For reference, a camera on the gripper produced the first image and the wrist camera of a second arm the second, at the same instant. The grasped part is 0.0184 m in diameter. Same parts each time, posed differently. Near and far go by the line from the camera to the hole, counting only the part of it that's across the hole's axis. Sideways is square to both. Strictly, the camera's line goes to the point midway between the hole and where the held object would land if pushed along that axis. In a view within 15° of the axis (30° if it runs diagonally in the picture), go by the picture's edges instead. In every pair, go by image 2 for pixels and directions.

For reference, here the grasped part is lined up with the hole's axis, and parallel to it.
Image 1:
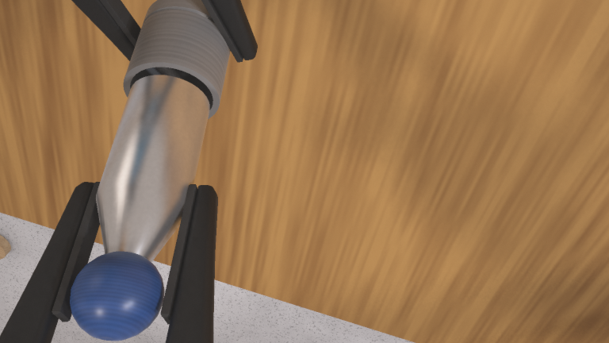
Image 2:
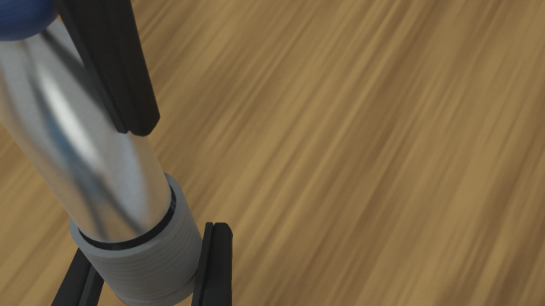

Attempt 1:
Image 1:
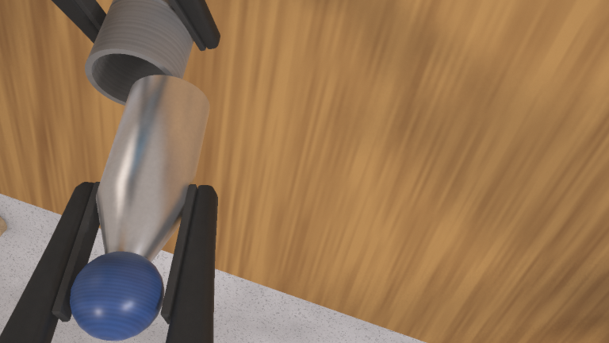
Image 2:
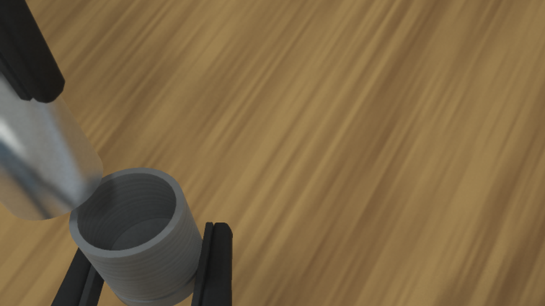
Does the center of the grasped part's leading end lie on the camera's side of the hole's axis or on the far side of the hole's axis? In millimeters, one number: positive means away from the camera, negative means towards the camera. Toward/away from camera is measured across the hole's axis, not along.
8
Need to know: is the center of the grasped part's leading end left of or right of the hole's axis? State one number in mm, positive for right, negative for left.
-8
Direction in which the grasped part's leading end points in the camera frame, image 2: [0.04, 0.61, 0.79]
